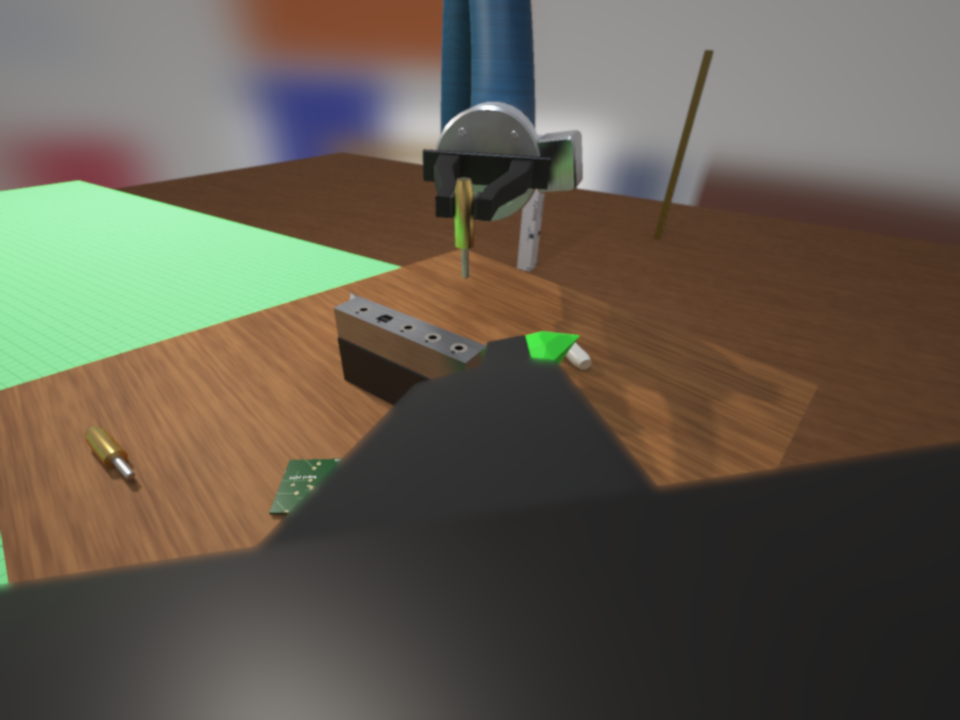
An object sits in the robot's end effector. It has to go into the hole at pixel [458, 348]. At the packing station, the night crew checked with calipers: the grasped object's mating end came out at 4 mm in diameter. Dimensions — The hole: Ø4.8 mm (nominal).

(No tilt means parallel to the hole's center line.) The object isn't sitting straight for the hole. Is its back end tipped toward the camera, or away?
Toward
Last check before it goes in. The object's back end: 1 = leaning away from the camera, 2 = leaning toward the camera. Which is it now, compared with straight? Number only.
2
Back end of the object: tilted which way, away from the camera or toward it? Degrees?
Toward the camera, 2°
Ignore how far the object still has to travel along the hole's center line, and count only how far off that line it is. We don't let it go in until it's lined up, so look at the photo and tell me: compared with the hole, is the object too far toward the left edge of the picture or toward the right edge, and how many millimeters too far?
Toward the right edge, 2.8 mm
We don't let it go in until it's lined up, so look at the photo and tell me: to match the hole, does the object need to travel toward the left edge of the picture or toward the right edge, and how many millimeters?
Toward the left edge, 2.8 mm
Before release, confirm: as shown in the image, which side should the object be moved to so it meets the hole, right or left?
Left
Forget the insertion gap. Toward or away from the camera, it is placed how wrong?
Too far away from the camera
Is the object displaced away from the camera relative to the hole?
Yes
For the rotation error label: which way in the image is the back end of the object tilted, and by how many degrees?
Left, 2°
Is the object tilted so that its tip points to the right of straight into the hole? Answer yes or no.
yes
